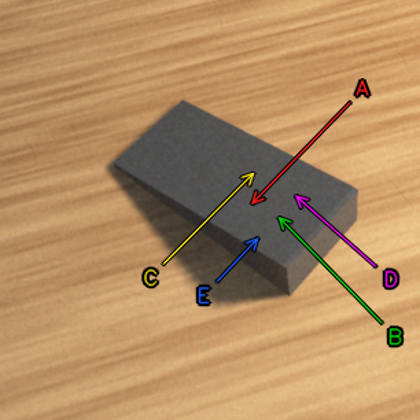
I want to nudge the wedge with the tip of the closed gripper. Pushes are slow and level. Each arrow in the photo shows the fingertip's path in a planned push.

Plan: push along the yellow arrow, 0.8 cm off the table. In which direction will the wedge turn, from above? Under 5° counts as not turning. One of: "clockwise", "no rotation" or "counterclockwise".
clockwise
